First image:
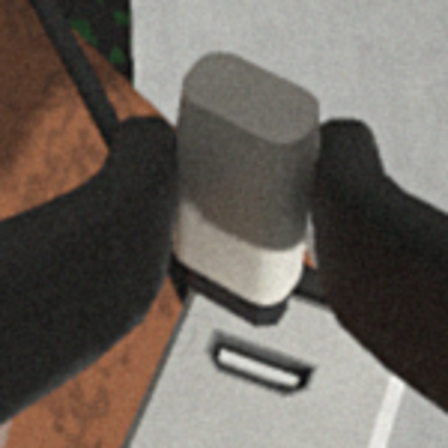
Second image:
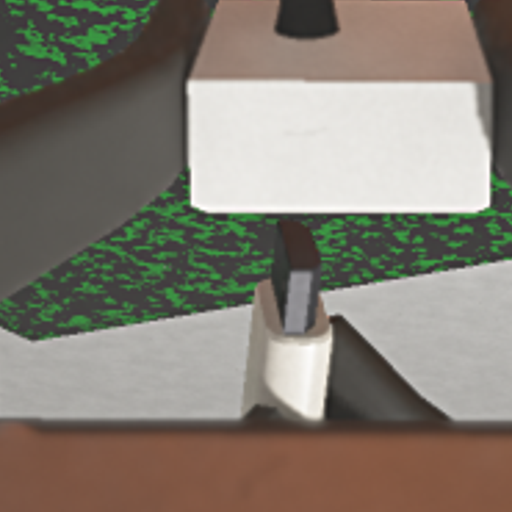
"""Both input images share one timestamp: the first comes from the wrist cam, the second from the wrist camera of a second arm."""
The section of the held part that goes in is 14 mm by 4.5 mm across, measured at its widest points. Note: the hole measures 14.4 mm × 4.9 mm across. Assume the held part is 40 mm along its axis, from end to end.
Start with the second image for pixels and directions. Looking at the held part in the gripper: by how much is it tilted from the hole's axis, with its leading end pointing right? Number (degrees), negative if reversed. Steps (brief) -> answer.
Leading end at [300, 244]
20 mm back along its center line: [284, 382]
If it were straight, that would be at [301, 382]
The difference has a component of 17.0 px left
At about 7.36 px/mm, that's 17.0 / 7.36 = 2.3 mm
Its rear end leans asin(2.3 / 20) = 7° that way, so its leading end points right
So: 7
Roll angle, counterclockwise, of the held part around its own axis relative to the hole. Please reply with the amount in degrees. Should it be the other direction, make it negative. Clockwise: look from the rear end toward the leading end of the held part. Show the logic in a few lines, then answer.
Across its leading end, its midline runs from [283, 243] to [316, 244]
Matched to the hole, that would run from [283, 242] to [317, 246]
So it's rolled about 11° clockwise
So: -11
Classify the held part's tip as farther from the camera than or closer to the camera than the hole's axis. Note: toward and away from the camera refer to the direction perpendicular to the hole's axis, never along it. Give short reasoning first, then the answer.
The second image: leading end at [300, 244], hole at [307, 149]
The first image: leading end at [232, 297], hole at [258, 365]
Let g be the gap along the axis, d the offset away from the second image's camera, and s the offset to the right in the second image
s ≈ -1.0 mm
In the second image it looks 12.2 mm out along the axis: 0.92 g - 0.39 d = 12.2
In the first image it looks -3.6 mm across the axis (right is positive): -0.93 d - 0.36 s = -3.6
Solving: g = 15.1 mm, d = 4.3 mm
So: farther
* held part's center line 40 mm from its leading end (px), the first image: [250, 96]
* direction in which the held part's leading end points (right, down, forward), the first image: [-0.04, 0.74, 0.67]
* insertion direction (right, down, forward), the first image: [0.01, 0.66, 0.75]
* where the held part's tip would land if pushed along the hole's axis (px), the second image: [299, 136]
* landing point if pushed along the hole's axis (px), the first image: [233, 347]
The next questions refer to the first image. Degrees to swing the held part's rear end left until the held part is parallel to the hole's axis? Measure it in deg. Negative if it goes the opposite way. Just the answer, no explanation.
3
